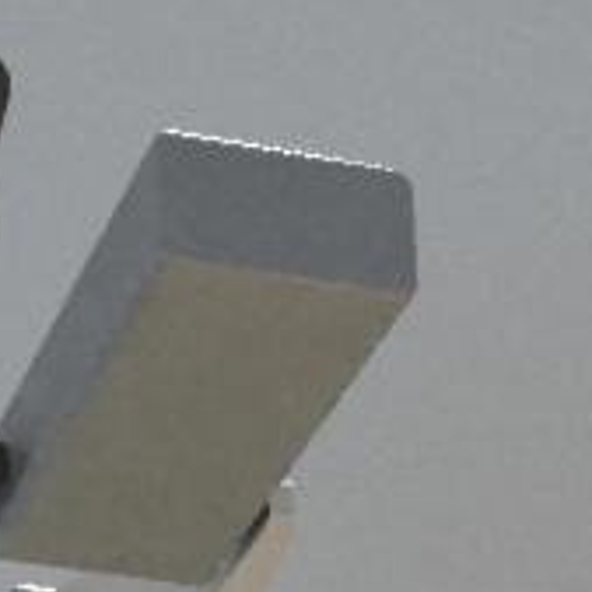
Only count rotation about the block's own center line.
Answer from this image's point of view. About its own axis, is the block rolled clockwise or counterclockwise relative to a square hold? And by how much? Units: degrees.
2° clockwise

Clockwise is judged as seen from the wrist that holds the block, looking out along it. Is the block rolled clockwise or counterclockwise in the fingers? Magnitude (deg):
2° counterclockwise
